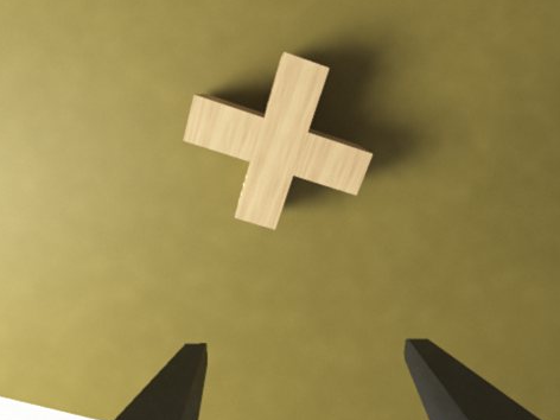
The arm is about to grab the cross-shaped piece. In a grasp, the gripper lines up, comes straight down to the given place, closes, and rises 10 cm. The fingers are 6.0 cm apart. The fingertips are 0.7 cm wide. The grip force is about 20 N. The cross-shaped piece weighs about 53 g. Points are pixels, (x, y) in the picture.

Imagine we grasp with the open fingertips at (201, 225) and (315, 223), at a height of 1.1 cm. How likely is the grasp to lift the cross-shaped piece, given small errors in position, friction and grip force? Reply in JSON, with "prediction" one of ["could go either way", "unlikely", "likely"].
{"prediction": "unlikely"}
